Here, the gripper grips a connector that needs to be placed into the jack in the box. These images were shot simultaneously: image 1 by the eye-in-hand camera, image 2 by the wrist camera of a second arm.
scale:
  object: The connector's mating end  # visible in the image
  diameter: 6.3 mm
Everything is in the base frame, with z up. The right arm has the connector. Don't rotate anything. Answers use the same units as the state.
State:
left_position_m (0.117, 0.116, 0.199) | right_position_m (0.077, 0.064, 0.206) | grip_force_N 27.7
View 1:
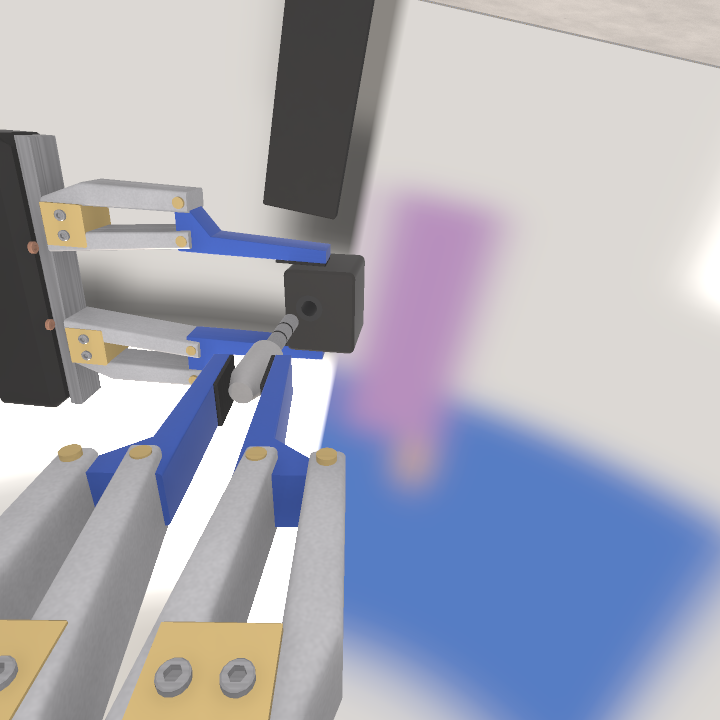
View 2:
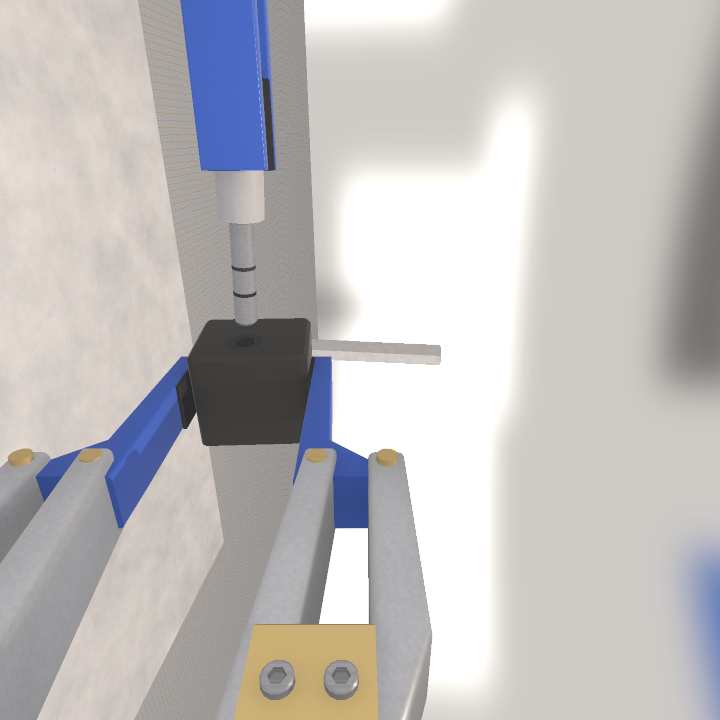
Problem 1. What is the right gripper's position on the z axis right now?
0.206
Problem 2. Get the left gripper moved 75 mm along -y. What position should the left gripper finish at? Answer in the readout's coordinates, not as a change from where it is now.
(0.117, 0.041, 0.199)
